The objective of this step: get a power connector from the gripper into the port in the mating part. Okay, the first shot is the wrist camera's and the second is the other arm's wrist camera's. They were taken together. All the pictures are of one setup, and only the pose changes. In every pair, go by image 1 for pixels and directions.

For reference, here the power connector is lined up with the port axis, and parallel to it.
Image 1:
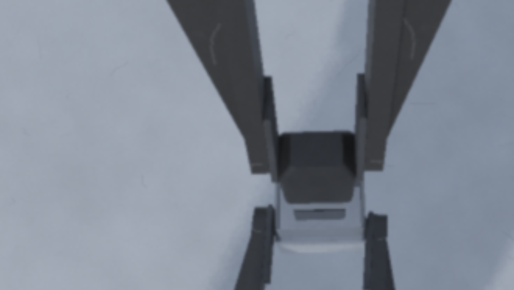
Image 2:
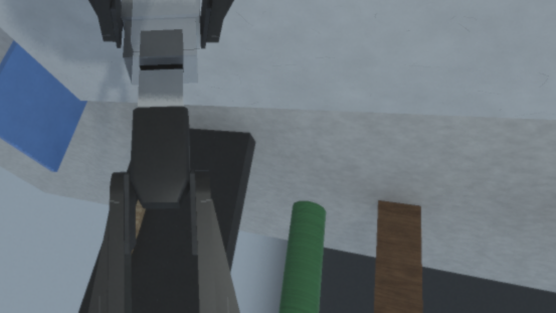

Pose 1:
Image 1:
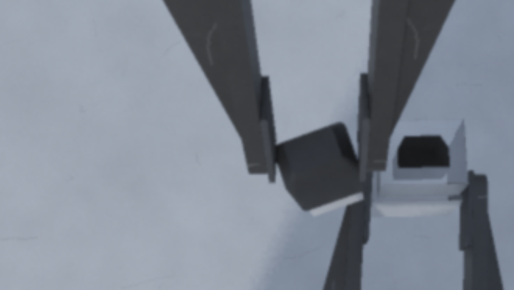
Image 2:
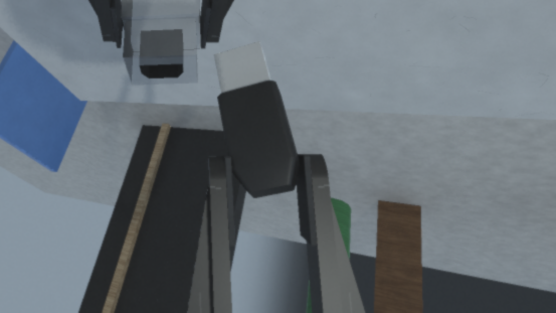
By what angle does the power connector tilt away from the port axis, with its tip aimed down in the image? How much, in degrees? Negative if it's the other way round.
0
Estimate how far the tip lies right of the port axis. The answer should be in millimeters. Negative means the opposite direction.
-25.2
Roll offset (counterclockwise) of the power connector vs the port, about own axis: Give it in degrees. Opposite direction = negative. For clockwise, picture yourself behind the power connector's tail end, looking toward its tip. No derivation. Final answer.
17
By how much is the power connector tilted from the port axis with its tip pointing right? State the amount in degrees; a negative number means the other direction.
7
